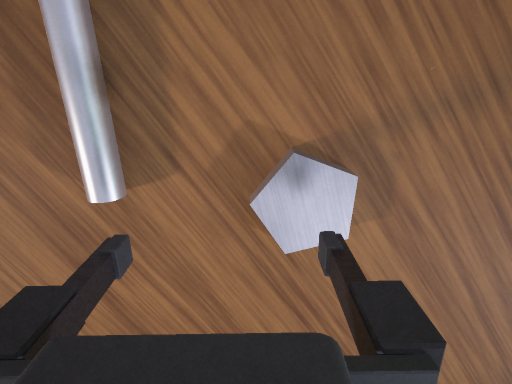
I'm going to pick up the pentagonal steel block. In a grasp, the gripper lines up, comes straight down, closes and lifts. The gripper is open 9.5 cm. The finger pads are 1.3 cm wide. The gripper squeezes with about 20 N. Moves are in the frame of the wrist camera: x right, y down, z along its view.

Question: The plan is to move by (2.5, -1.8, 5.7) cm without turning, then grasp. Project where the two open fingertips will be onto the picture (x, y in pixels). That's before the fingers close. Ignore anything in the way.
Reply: (201, 206) and (337, 204)

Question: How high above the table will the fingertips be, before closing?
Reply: 0.7 cm

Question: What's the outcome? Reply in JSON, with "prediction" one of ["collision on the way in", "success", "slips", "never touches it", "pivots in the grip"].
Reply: {"prediction": "collision on the way in"}

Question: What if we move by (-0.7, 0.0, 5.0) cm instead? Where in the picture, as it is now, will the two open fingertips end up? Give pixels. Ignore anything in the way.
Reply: (150, 234) and (292, 232)

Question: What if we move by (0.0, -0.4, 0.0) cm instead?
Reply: (131, 239) and (318, 236)

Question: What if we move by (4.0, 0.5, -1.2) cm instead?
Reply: (207, 262) and (409, 259)
